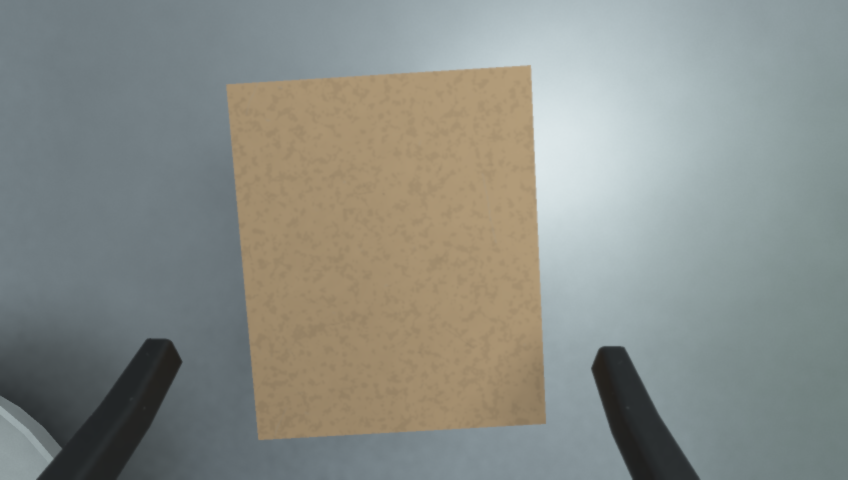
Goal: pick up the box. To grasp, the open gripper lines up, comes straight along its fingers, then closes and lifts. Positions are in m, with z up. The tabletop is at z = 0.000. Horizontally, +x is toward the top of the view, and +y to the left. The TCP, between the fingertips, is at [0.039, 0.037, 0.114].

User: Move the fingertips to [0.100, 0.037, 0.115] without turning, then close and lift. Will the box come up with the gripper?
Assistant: No

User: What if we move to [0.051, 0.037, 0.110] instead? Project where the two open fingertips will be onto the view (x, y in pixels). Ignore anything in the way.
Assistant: [183, 300] and [590, 307]

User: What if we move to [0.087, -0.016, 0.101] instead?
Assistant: [384, 170] and [773, 176]

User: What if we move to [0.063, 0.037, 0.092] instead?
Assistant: [212, 250] and [571, 256]

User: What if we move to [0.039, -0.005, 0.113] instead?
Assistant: [337, 350] and [751, 357]
